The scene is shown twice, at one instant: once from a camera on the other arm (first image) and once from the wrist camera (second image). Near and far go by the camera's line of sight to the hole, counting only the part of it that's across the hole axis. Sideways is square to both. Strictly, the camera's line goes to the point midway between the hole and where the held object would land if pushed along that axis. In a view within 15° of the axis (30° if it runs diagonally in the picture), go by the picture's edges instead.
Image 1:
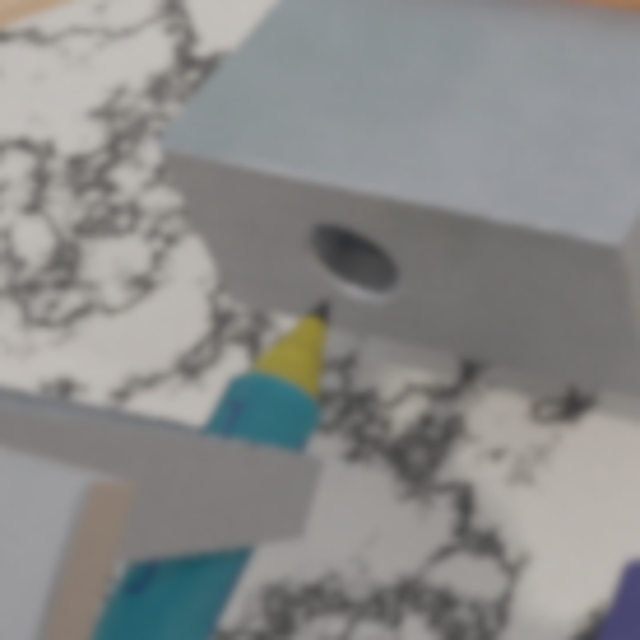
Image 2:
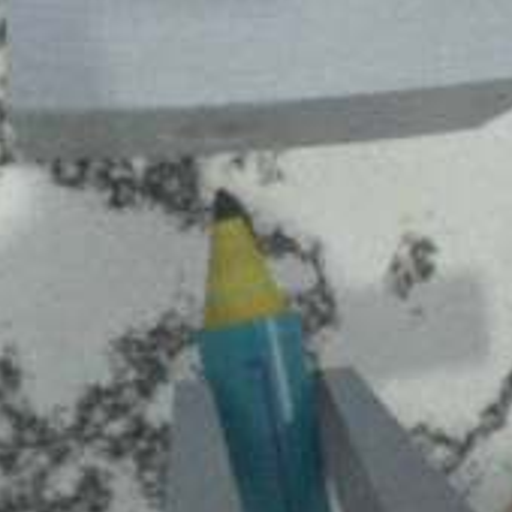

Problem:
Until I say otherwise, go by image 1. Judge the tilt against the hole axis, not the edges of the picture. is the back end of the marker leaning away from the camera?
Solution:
no
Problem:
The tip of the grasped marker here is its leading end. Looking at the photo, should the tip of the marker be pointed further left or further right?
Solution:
It should be pointed further right.
